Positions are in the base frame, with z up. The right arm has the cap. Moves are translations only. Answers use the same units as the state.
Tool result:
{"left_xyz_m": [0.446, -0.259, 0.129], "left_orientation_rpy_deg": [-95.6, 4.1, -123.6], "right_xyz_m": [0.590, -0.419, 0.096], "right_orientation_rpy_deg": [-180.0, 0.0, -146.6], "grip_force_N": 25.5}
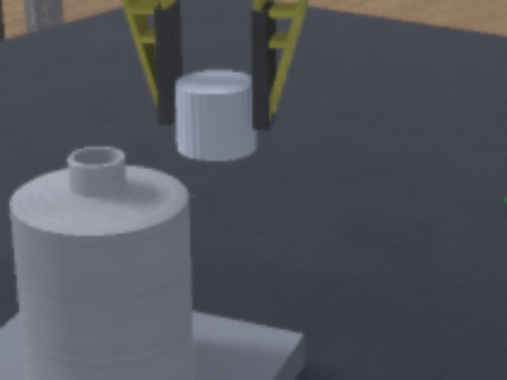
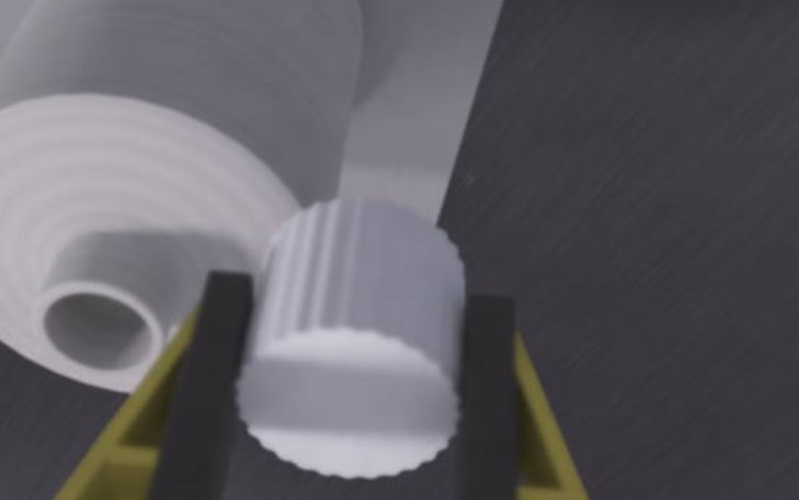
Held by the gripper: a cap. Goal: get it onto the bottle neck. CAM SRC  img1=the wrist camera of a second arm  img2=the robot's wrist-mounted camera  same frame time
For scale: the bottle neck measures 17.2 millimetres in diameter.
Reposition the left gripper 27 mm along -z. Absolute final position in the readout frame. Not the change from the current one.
[0.446, -0.259, 0.102]
